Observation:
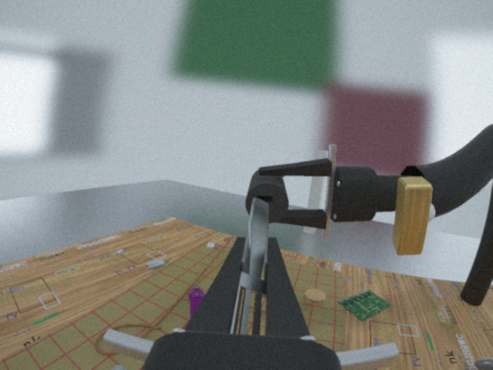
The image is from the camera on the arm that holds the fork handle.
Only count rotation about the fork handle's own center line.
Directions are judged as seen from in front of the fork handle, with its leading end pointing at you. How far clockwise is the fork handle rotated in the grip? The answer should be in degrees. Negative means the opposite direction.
-26
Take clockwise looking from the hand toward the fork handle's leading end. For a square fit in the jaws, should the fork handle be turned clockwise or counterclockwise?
Counterclockwise
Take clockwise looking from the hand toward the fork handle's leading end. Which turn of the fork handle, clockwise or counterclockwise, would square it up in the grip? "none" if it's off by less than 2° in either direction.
Counterclockwise
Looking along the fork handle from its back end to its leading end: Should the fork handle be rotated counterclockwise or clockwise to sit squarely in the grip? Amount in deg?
26° counterclockwise
